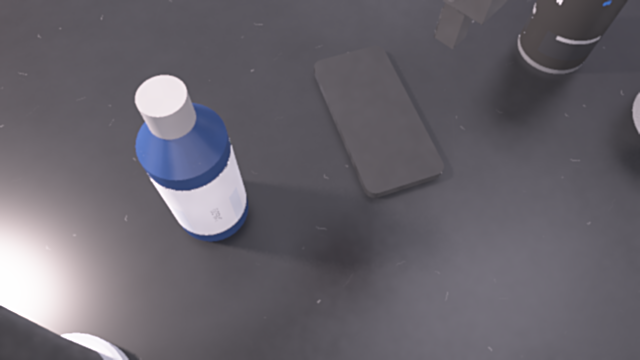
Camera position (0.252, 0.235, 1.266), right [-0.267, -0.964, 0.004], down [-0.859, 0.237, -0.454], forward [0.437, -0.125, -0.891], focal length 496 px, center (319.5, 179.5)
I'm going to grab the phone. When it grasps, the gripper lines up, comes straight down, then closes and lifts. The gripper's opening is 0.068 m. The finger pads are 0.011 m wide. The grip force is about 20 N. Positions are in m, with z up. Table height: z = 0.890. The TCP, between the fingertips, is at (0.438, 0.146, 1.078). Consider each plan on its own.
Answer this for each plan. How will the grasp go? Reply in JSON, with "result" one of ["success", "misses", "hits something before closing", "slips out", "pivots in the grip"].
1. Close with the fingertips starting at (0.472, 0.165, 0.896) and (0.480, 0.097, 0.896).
{"result": "hits something before closing"}
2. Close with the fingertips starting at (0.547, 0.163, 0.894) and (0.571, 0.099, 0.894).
{"result": "slips out"}
